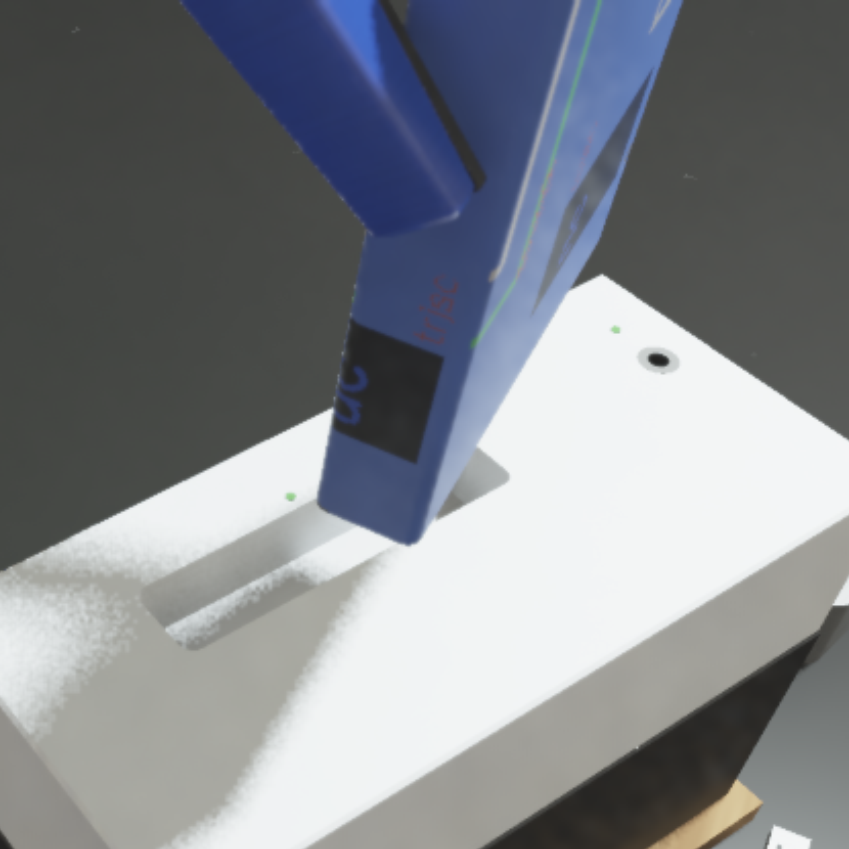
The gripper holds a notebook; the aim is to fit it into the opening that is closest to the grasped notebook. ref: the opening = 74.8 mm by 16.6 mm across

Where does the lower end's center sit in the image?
[465, 365]
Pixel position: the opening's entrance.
[329, 534]
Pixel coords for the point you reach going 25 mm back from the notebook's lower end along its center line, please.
[500, 239]
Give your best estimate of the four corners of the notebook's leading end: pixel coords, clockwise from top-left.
[512, 210], [594, 238], [408, 550], [317, 510]
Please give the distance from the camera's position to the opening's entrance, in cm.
27.6 cm
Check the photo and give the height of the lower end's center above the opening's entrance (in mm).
48.0
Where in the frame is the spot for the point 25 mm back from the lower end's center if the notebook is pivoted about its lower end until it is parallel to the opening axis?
[498, 228]
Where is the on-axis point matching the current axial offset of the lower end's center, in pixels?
[366, 325]
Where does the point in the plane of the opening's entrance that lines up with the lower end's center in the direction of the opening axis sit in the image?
[414, 573]
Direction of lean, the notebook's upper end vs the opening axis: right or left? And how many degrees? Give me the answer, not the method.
1° right
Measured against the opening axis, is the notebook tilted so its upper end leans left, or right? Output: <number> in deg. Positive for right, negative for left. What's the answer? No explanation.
+1
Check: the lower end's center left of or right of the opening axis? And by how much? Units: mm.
15.7 mm right
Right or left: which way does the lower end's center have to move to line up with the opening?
left
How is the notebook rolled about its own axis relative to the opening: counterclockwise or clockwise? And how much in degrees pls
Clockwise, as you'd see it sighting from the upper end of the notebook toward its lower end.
25° counterclockwise
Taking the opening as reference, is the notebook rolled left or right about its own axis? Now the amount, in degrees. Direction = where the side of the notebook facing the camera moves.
25° right
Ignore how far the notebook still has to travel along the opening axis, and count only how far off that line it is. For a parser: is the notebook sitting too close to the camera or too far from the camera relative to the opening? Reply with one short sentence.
It is too close to the camera.
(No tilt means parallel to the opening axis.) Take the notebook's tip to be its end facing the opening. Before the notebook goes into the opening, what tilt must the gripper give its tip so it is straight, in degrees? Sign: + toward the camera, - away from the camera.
+5°
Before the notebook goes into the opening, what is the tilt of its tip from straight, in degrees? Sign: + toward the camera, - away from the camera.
-5°
